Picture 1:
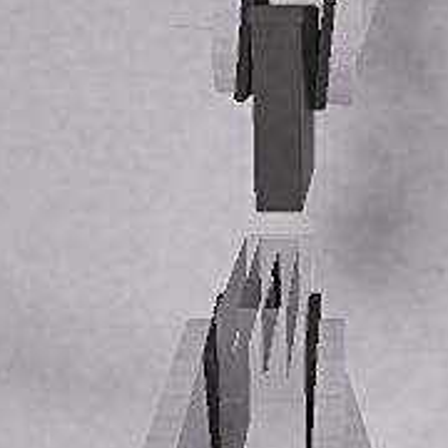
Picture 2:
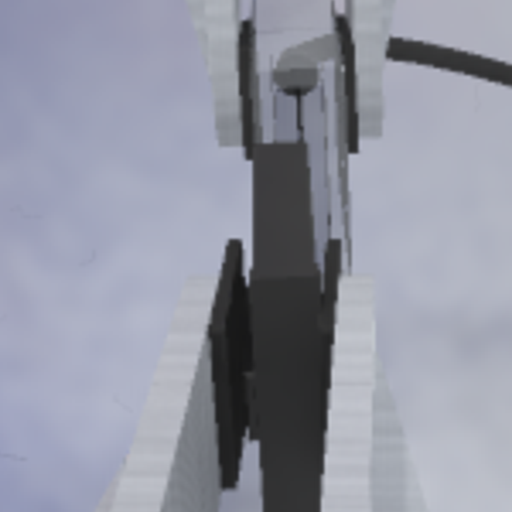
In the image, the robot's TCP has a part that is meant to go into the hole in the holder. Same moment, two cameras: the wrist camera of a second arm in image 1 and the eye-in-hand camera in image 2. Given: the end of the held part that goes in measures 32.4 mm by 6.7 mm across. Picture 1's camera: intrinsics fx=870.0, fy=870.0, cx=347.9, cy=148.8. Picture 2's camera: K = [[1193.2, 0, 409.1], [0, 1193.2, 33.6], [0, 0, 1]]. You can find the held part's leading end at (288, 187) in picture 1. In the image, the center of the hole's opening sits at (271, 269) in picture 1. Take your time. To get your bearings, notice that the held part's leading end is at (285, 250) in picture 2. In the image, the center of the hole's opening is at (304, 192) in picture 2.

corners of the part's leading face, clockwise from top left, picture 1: (276, 166), (315, 166), (302, 213), (254, 212)
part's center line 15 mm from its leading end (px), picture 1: (287, 91)
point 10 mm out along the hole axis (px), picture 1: (270, 209)
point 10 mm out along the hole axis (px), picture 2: (306, 233)
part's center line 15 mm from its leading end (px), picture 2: (287, 326)
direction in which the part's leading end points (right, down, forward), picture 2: [-0.11, -0.43, 0.89]
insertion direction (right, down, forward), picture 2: [-0.11, -0.41, 0.91]
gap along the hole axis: 14 mm
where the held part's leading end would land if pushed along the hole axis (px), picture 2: (283, 193)
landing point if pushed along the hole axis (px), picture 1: (289, 269)

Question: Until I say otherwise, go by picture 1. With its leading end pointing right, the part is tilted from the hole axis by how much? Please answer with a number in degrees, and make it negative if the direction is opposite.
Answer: 0

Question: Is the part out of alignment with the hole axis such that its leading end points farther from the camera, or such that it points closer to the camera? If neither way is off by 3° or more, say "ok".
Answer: ok

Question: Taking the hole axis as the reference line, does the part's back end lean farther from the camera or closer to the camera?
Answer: farther
